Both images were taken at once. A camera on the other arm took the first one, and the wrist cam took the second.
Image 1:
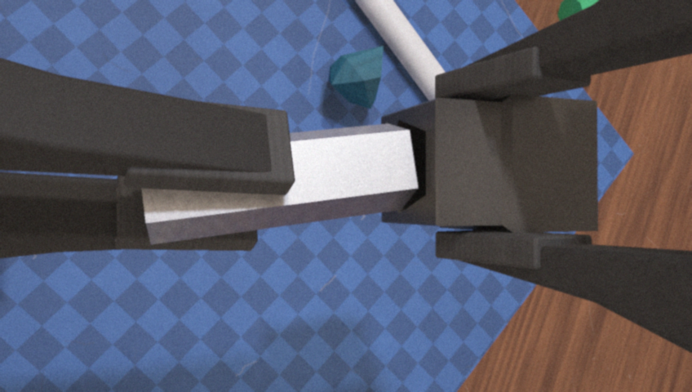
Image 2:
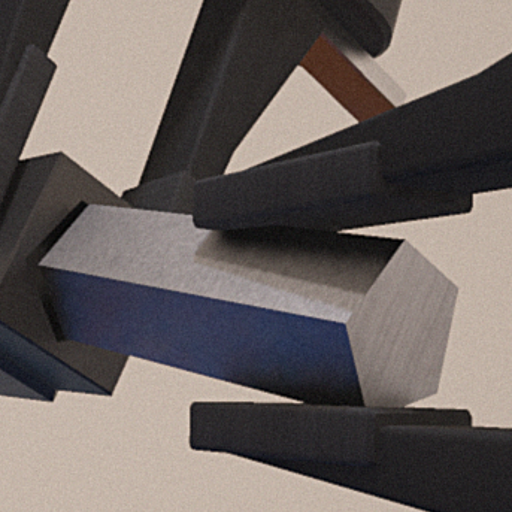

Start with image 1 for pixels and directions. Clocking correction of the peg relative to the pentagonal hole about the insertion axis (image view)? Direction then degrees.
CW 5 deg

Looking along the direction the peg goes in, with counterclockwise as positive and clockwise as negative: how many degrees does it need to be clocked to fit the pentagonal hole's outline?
-5°

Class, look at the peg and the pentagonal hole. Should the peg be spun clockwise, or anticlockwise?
clockwise

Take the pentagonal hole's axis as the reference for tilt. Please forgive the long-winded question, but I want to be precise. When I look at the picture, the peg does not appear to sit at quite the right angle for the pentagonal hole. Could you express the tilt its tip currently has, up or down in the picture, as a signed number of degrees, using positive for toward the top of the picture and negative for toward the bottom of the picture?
+8°

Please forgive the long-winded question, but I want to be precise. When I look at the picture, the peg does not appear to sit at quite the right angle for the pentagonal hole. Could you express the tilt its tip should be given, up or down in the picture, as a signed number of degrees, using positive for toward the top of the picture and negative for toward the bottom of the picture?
-8°

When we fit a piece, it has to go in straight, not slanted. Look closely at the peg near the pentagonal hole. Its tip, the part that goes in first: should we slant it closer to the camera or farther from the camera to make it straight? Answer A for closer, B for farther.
B

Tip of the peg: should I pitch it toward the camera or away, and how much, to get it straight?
Away, 5°

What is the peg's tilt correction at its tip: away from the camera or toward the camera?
The tip needs 5° away from the camera.
